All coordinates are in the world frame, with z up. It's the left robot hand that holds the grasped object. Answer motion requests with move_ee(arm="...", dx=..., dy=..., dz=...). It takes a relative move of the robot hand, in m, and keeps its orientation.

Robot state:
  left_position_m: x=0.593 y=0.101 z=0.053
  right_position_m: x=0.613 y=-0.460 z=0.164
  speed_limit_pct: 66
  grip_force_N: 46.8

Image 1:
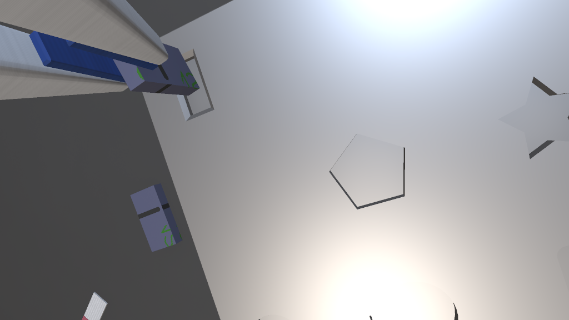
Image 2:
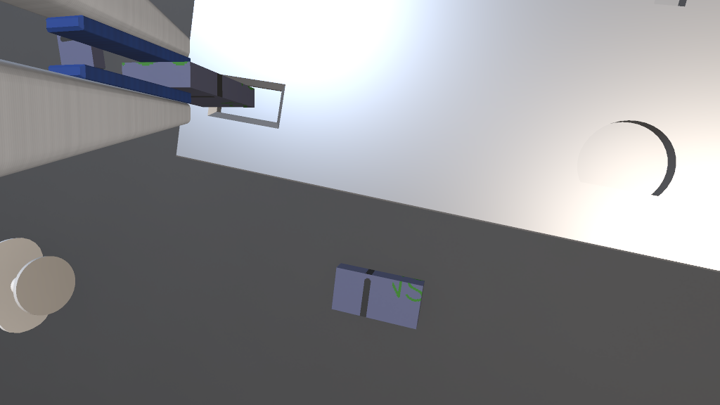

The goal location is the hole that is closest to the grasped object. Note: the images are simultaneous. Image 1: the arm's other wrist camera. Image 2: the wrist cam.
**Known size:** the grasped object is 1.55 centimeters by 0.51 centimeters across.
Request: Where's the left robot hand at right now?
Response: x=0.593 y=0.101 z=0.053
